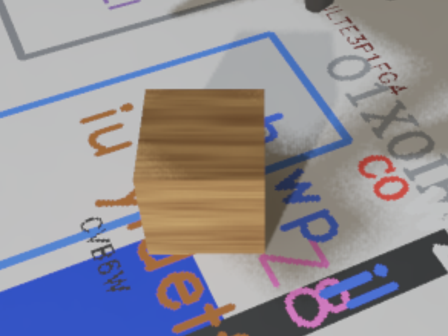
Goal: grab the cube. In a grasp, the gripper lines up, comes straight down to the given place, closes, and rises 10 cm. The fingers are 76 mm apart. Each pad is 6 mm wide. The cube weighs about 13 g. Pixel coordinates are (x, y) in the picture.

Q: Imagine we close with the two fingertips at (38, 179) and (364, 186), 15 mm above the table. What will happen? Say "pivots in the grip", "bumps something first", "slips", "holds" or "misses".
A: holds
